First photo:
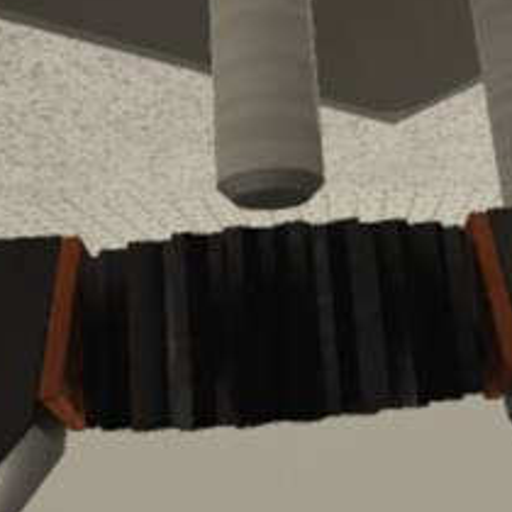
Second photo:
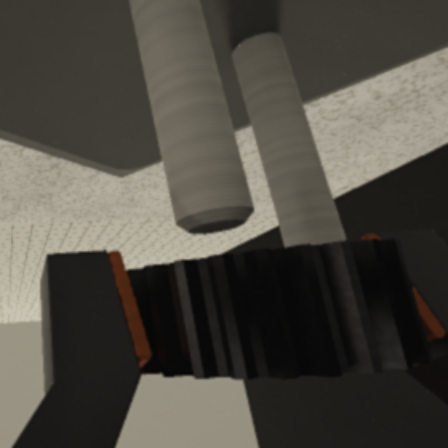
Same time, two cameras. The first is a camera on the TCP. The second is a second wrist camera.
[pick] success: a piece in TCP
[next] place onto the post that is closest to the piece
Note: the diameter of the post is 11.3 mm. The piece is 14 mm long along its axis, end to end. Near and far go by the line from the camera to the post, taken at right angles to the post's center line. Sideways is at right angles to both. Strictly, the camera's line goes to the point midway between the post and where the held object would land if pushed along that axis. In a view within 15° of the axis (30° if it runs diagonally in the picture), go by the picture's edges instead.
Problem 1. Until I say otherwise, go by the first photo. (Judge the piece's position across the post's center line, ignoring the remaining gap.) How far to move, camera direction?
2 mm away from the camera.
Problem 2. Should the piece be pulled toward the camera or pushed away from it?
pushed
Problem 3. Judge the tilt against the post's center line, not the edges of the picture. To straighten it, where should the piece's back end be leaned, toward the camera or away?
It should be leaned toward the camera.
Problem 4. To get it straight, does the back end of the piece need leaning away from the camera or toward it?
Toward the camera
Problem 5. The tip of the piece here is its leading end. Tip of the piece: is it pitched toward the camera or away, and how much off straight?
Toward, 5°
